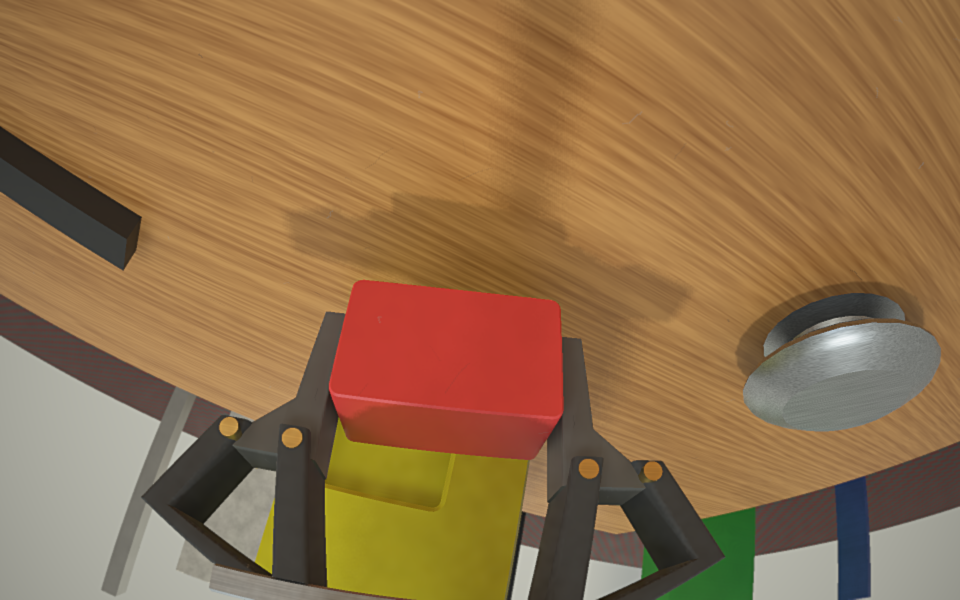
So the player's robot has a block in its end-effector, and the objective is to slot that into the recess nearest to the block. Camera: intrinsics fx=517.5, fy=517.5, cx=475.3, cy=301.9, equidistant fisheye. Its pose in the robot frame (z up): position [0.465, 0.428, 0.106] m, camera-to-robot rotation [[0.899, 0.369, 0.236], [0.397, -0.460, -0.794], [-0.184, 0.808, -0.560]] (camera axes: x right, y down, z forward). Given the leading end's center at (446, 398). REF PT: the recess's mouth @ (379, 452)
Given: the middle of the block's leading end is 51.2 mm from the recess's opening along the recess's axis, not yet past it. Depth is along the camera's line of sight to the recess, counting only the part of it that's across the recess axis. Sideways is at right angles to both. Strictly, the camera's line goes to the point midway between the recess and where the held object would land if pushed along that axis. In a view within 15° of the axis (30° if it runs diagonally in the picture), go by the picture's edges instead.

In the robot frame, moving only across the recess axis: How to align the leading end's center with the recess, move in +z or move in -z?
+z
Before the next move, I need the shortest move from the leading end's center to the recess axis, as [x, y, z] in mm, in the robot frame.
[-25.6, -12.4, 3.8]
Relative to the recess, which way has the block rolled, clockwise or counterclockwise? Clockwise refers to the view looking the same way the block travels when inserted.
Counterclockwise
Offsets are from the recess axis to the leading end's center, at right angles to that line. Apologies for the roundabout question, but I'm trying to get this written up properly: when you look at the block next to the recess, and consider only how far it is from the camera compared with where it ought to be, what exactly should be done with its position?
Move it farther from the camera
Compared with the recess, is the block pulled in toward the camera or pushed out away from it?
Pulled in
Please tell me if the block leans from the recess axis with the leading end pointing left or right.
Left
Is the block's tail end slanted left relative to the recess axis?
No
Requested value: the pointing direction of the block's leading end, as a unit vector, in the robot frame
[0.32, -0.95, 0.03]
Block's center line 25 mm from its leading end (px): (450, 352)
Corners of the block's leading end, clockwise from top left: (365, 340), (536, 358), (535, 459), (345, 439)
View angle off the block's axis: 24.9°
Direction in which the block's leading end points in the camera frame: [-0.09, 0.58, 0.81]
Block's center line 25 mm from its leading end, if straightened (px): (436, 352)
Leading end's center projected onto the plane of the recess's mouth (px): (458, 457)
